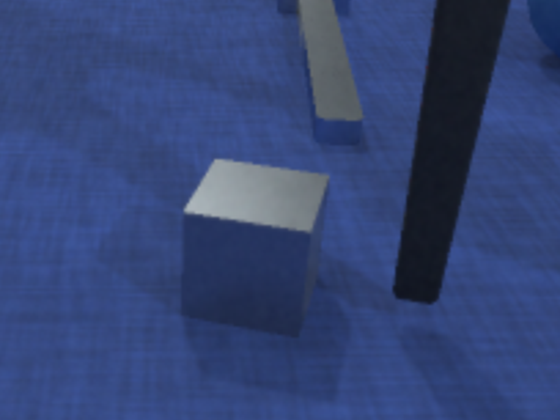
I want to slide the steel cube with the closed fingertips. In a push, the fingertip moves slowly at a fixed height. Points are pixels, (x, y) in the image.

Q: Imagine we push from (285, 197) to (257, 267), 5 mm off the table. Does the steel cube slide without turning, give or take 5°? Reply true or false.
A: true
